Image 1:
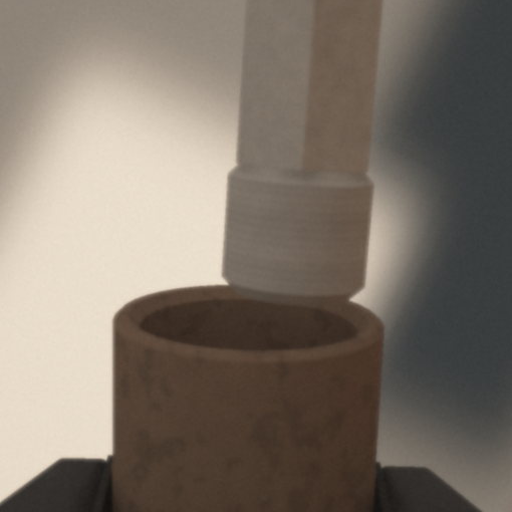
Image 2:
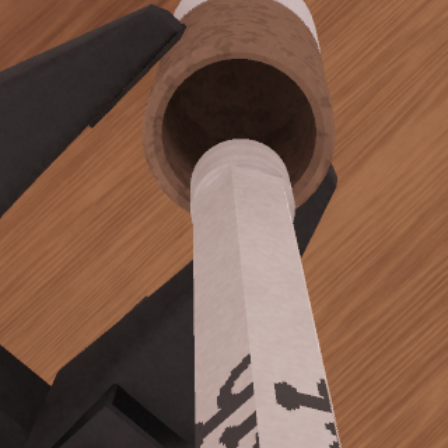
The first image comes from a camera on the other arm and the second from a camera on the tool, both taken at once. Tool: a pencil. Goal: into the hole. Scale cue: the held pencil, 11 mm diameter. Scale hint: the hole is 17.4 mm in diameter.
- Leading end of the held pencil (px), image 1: (292, 292)
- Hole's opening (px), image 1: (248, 314)
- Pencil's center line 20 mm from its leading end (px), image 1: (312, 24)
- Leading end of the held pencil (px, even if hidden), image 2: (239, 183)
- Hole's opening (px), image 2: (238, 136)
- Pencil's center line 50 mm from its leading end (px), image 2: (264, 391)
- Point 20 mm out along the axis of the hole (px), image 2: (236, 194)
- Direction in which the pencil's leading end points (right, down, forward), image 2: [-0.06, -0.34, 0.94]
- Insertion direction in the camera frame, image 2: [-0.02, -0.34, 0.94]
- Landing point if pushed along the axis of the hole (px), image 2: (240, 175)
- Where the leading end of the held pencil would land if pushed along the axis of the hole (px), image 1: (290, 327)
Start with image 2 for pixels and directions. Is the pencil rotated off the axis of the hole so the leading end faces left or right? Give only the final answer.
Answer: Left
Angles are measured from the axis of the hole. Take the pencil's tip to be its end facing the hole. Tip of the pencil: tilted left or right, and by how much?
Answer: Left by 3°
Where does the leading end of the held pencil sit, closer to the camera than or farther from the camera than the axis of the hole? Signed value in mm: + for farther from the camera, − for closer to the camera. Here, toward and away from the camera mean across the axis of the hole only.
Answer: +4.6
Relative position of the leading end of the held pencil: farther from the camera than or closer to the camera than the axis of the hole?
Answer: Farther
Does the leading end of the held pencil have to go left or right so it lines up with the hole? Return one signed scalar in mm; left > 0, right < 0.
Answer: +0.3
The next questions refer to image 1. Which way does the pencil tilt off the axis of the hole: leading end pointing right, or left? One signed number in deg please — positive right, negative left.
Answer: -2
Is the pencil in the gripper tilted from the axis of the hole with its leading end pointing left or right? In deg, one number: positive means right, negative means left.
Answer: -2
